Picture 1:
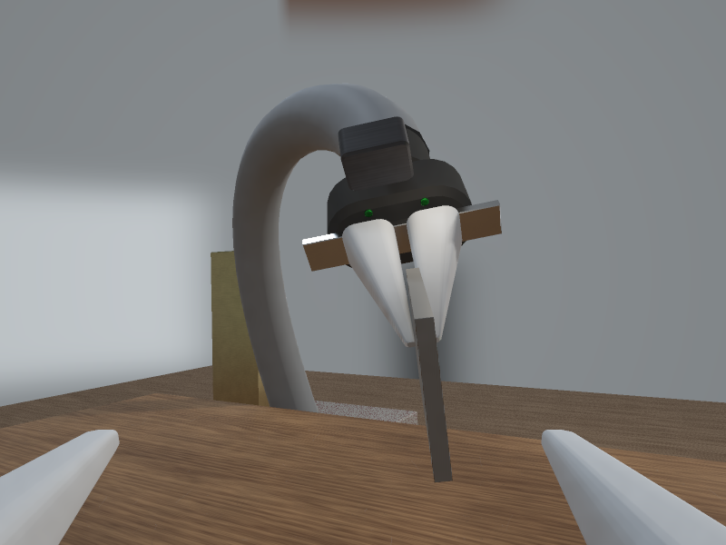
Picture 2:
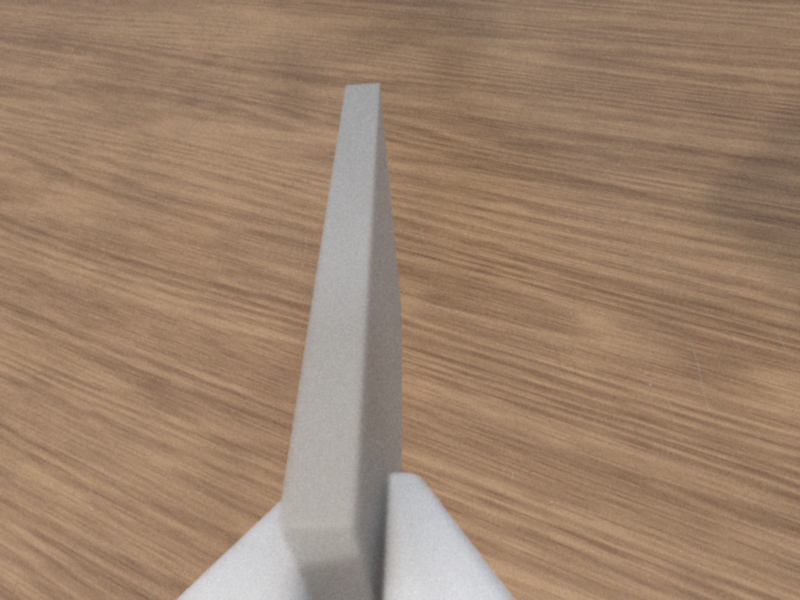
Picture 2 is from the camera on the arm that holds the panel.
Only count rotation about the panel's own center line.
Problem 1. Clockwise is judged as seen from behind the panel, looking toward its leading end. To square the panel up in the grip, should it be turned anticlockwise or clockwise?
clockwise
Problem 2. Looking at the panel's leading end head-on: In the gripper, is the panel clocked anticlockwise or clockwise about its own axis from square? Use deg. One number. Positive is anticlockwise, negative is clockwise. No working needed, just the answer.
-4
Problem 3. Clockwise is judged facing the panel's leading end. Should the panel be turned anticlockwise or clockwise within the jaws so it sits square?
anticlockwise
